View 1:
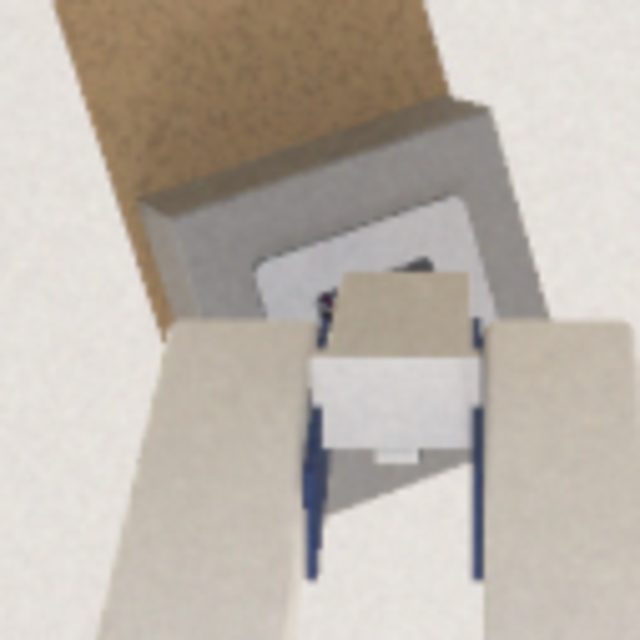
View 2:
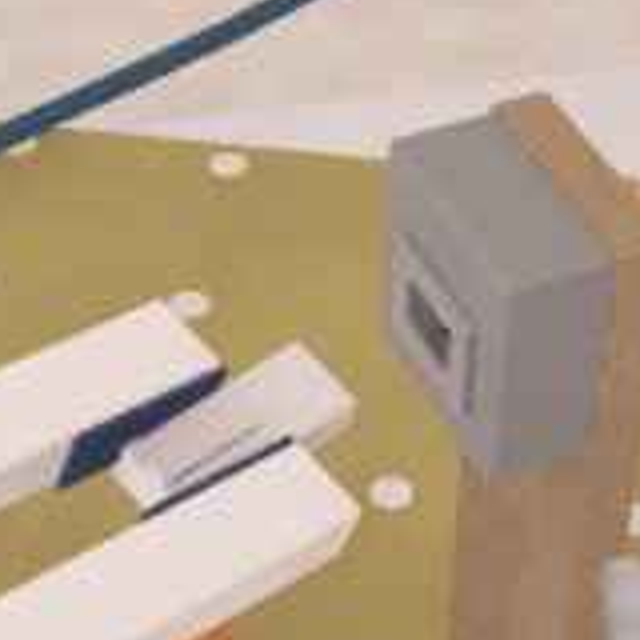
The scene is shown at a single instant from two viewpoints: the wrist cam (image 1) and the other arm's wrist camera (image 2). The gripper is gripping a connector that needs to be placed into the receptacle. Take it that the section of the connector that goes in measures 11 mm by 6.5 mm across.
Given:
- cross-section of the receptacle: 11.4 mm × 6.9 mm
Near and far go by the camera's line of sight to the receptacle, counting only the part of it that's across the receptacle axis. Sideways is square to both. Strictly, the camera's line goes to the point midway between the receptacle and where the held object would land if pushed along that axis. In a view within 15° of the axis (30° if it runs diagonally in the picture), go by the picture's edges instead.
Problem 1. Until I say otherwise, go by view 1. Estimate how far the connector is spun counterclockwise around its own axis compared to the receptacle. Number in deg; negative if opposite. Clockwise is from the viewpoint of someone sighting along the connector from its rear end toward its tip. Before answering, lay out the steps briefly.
Across its tip, its midline runs from [341, 309] to [472, 309]
Matched to the receptacle, that would run from [343, 326] to [469, 292]
So it's rolled about 16° clockwise
=> -16
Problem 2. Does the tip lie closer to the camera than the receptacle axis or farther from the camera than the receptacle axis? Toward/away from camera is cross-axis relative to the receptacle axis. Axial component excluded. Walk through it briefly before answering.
View 1: tip at [406, 309], receptacle at [382, 311]
View 2: tip at [322, 384], receptacle at [427, 325]
Let g be the gap along the axis, d the offset away from view 1's camera, and s the offset downward in view 1
s ≈ -1.2 mm
In view 1 it looks 1.7 mm out along the axis: 0.32 g + 0.95 d + 0.01 s = 1.7
In view 2 it looks 14.4 mm out along the axis: 0.93 g - 0.01 d - 0.36 s = 14.4
Solving: g = 15.0 mm, d = -3.2 mm
=> closer
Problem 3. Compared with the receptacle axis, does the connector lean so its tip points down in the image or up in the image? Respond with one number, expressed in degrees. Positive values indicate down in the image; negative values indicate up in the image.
-14
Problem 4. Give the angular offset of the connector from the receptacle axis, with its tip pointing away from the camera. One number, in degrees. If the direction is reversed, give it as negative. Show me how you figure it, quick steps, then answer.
Tip at [406, 309]
20 mm back along its center line: [399, 375]
If it were straight, that would be at [482, 350]
The difference has a component of 55.4 px closer to the camera
At about 12.23 px/mm, that's 55.4 / 12.23 = 4.5 mm
Its rear end leans asin(4.5 / 20) = 13° that way, so its tip points farther from the camera
=> 13
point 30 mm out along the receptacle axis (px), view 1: [489, 372]
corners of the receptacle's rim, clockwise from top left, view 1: [312, 296], [430, 255], [451, 326], [334, 368]
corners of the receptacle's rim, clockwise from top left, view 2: [408, 275], [450, 332], [446, 374], [406, 318]
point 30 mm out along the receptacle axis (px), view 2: [202, 391]
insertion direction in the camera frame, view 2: [0.91, -0.30, 0.29]
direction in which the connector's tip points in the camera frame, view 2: [0.72, -0.52, 0.47]
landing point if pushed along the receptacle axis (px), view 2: [431, 351]
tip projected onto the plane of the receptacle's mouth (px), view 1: [358, 282]
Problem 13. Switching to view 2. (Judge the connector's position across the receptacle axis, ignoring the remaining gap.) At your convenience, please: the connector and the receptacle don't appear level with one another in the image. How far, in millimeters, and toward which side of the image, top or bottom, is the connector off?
Toward the bottom, 3.3 mm
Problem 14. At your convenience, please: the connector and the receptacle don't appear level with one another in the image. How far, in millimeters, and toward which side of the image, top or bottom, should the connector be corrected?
Toward the top, 3.3 mm
